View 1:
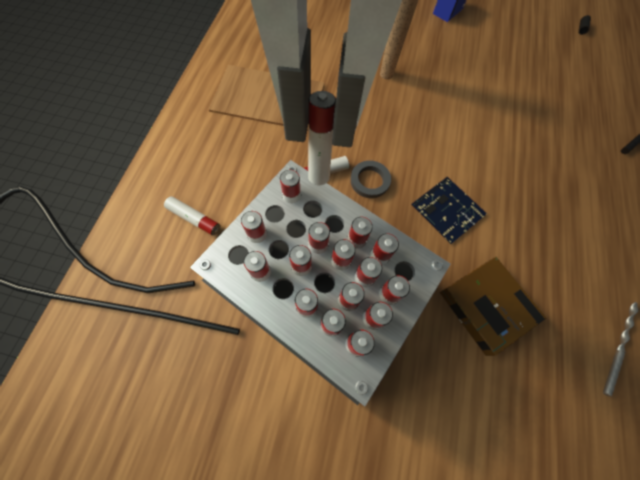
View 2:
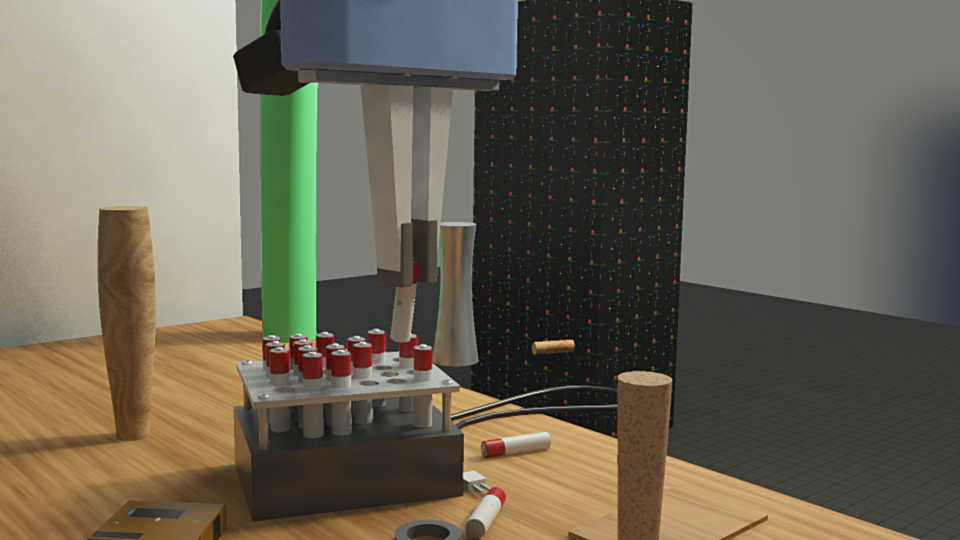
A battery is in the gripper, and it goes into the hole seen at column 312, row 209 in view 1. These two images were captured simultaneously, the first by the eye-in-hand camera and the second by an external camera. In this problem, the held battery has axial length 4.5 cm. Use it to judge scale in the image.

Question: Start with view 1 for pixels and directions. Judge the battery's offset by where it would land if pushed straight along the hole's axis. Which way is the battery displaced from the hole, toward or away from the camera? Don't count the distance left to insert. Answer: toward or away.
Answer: away

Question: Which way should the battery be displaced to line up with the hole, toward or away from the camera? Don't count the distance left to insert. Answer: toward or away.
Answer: toward

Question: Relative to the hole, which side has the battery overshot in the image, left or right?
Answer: Right

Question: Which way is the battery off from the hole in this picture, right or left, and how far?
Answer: Right, 2.8 mm

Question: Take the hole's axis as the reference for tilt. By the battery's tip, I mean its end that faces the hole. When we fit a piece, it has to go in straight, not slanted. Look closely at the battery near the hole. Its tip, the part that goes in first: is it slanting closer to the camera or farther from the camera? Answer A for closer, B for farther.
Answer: A

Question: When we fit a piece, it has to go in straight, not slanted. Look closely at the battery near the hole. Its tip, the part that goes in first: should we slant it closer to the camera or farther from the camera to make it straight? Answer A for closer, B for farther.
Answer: B
